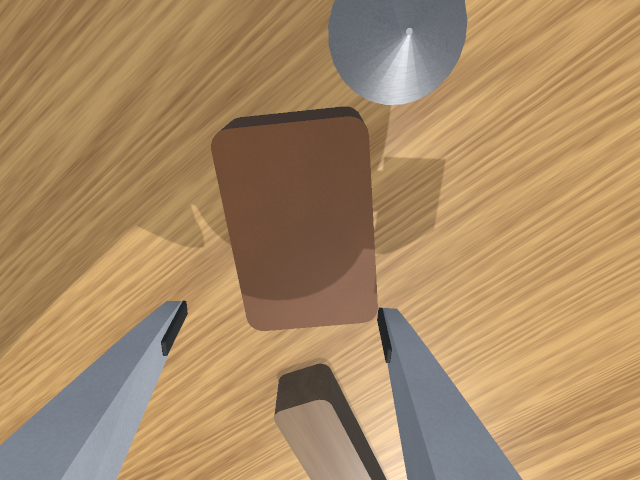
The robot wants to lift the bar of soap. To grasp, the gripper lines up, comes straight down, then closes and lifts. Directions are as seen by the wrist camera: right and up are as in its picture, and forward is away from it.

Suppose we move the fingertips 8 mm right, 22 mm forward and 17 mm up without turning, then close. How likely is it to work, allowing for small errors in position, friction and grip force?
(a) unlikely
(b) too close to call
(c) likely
c

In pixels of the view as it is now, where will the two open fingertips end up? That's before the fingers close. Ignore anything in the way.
[224, 257] and [390, 263]

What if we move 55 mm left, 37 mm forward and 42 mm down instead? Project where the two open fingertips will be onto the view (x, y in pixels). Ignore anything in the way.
[90, 387] and [244, 392]

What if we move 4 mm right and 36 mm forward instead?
[222, 294] and [375, 299]
